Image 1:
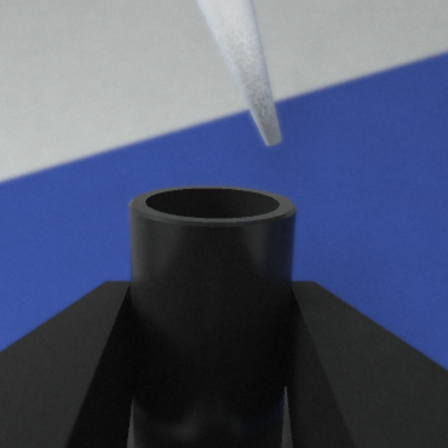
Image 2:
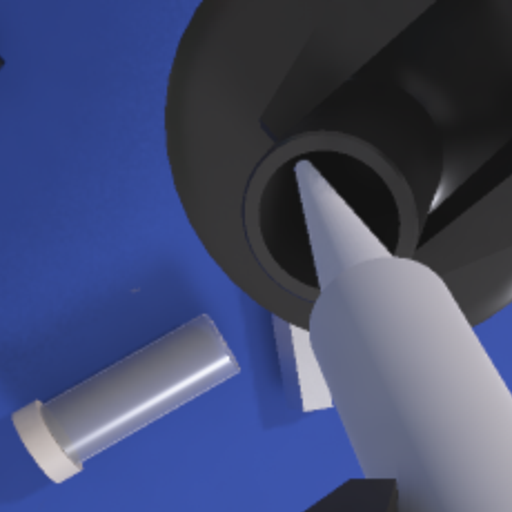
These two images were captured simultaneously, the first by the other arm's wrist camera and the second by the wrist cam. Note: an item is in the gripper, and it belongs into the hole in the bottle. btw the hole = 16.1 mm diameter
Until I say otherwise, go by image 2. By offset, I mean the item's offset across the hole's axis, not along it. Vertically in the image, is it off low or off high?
High

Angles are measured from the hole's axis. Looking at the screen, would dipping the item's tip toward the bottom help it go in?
Yes

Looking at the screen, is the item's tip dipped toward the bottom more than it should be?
No

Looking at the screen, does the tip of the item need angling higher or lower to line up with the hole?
Lower

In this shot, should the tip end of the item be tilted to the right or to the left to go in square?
It should be tilted to the right.

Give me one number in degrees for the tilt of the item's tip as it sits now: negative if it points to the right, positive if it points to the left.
+21°

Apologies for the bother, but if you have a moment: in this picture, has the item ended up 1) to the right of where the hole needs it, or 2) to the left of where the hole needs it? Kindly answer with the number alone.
2
